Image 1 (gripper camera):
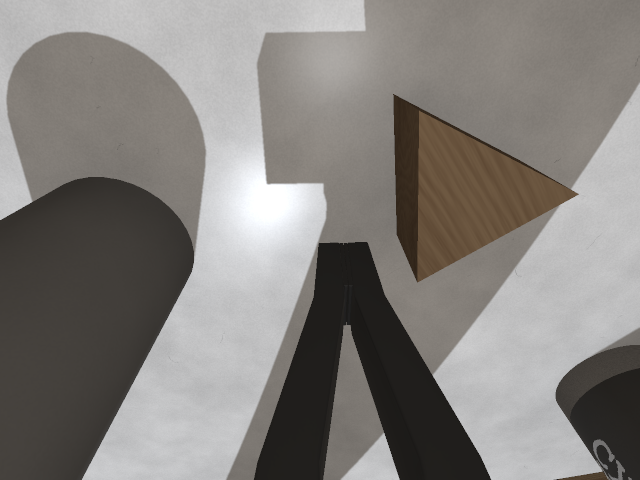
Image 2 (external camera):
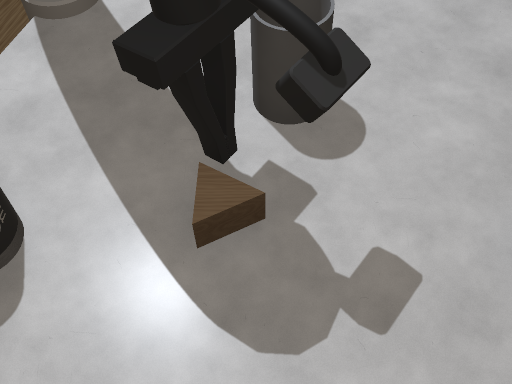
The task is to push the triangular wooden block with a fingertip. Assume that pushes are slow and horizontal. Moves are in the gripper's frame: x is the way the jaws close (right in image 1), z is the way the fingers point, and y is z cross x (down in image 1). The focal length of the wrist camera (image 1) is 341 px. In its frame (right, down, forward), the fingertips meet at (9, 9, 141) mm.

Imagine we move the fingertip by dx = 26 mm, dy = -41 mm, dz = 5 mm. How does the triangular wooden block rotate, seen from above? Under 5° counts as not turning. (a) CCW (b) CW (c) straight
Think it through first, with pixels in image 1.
The push goes from (342, 262) to (418, 164).
In image 1, it goes mostly up.
The center of mass is at (451, 183). Projected to the push's height, it's at (455, 187).
The push's line passes left of the center of mass.
Pushing up, left of the center of mass, turns it clockwise.
Answer: b
